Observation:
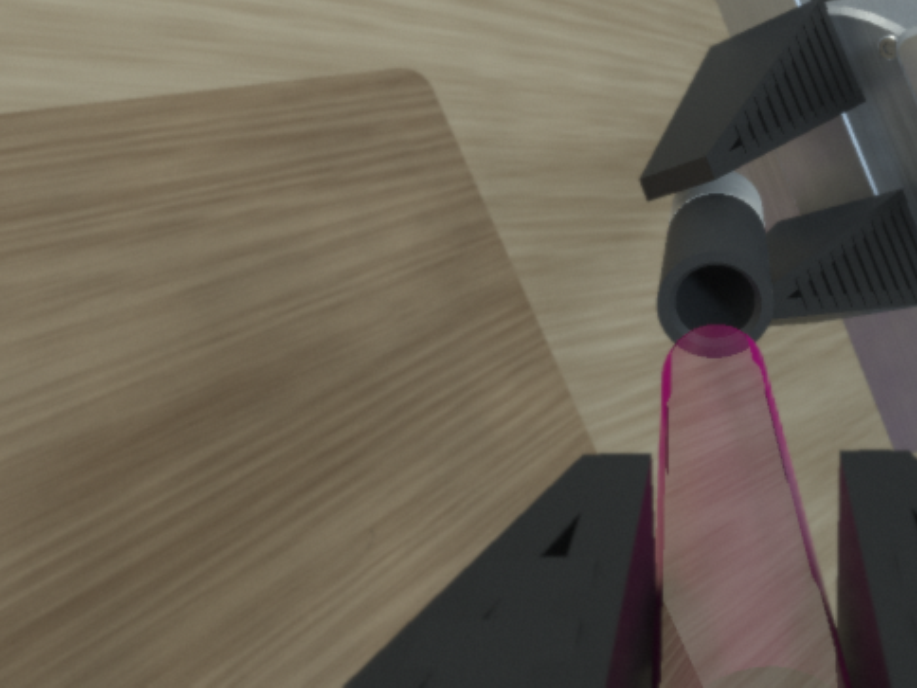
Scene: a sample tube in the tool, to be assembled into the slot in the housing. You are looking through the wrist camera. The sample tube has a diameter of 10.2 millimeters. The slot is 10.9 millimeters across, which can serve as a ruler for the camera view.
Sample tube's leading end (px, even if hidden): (713, 372)
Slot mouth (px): (715, 305)
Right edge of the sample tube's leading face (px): (760, 371)
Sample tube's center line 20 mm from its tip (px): (729, 515)
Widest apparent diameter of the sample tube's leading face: 97 px
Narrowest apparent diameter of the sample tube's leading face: 91 px
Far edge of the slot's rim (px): (714, 341)
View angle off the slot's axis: 33 deg
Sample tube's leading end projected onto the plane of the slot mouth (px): (715, 244)

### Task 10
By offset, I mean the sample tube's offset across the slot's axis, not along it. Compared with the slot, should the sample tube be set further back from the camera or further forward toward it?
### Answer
Further back

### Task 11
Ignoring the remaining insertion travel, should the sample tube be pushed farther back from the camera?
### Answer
Yes.

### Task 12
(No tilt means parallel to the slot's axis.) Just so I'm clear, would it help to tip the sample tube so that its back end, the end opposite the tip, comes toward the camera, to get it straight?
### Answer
No

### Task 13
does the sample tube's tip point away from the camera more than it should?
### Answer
yes

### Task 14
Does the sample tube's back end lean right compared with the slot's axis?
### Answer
Yes
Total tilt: 11 deg
